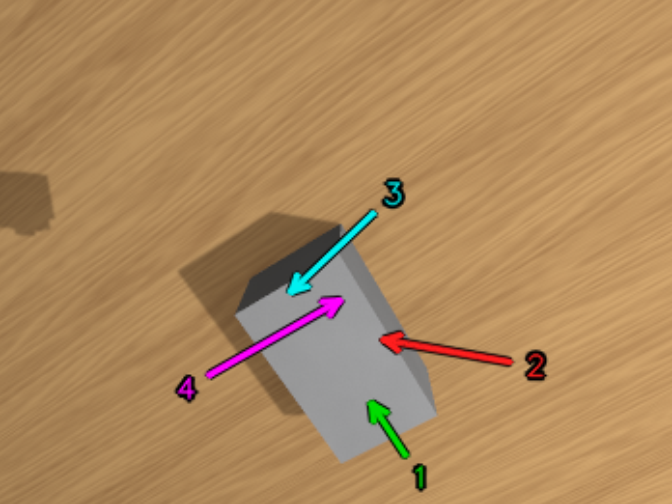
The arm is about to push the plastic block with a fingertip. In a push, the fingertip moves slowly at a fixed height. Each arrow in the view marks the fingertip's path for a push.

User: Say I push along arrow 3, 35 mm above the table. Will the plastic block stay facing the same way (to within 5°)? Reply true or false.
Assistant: false
